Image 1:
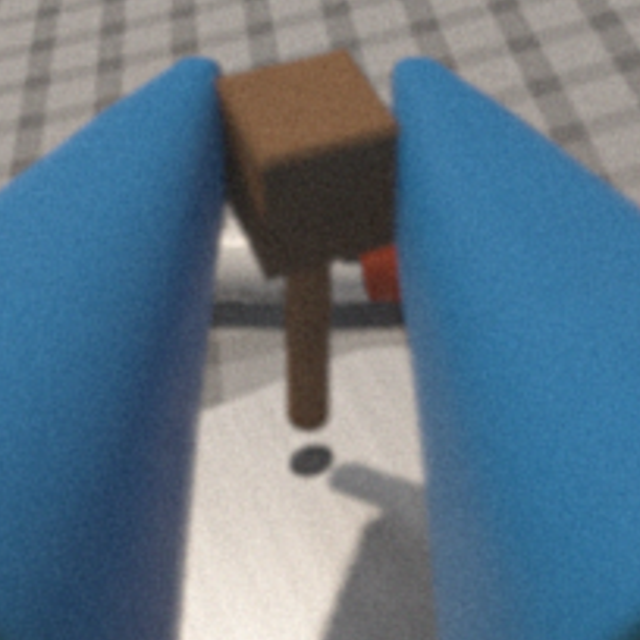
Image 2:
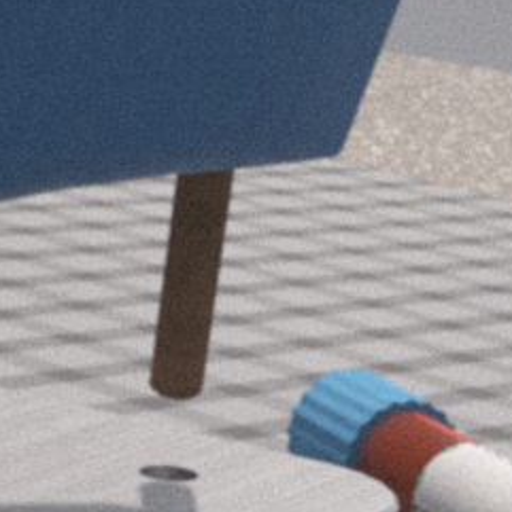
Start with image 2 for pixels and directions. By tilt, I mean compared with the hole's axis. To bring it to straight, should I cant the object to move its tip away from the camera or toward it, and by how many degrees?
Tip toward the camera, 14.3°
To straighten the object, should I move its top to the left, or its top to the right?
Top to the left
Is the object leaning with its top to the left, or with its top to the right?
Top to the right
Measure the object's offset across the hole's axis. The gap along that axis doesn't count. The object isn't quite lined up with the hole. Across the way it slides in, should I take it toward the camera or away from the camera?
away
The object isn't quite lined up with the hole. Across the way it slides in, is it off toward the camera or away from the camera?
toward
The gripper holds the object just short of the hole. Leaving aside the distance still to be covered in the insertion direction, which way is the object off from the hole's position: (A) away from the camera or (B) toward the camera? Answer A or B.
B
